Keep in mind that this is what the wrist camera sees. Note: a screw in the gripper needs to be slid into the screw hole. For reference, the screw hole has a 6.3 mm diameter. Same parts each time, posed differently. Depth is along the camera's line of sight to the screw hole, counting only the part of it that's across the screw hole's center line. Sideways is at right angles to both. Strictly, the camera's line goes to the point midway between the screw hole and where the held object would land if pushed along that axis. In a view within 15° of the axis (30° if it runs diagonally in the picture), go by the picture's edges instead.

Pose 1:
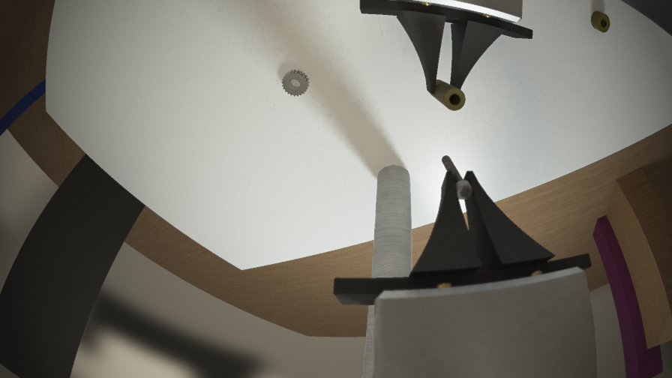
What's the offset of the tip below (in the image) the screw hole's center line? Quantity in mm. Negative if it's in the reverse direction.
29.7

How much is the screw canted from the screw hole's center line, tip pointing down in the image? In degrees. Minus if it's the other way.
-2

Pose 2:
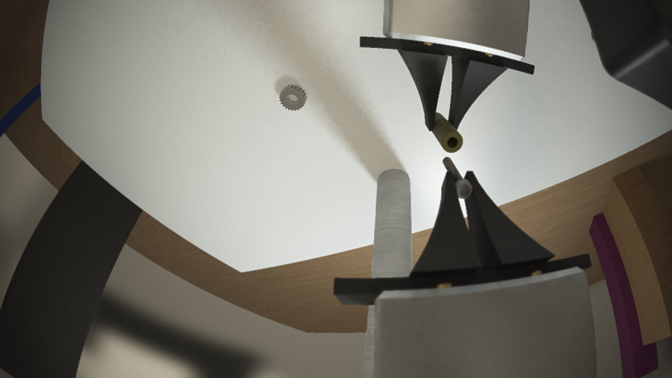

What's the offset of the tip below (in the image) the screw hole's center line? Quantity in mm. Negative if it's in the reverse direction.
8.2

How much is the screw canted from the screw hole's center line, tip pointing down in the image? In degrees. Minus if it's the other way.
1

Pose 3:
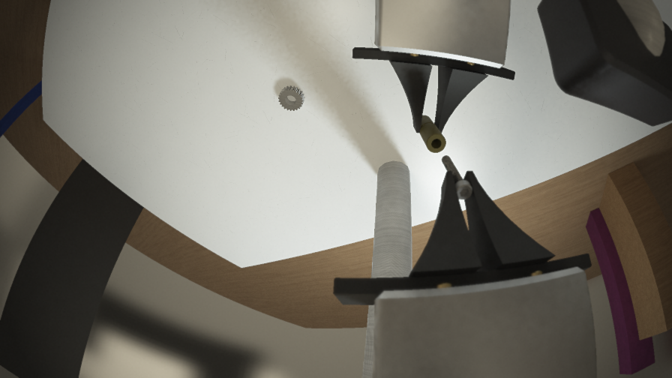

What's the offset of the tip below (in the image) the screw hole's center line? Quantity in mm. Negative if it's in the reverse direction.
0.0

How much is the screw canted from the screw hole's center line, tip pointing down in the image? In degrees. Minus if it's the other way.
0

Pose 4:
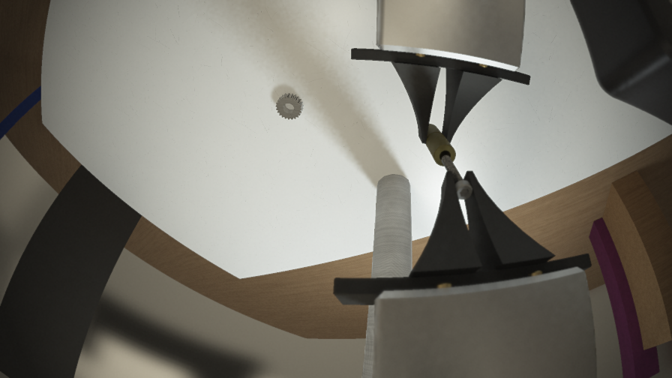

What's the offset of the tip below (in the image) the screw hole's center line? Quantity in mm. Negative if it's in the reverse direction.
1.2

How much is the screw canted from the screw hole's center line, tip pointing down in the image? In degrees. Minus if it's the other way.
-2

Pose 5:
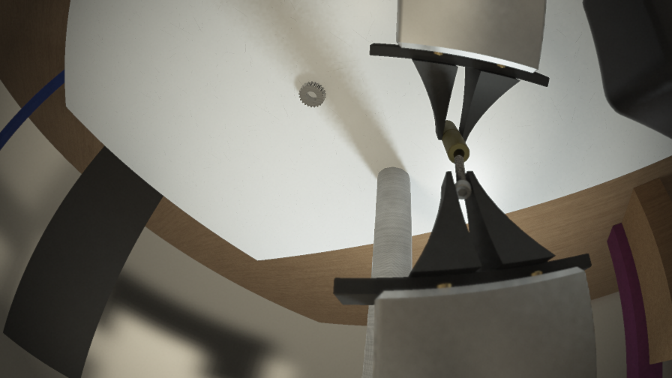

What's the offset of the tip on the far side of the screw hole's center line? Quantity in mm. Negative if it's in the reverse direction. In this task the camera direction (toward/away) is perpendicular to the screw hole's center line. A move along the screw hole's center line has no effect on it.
1.1
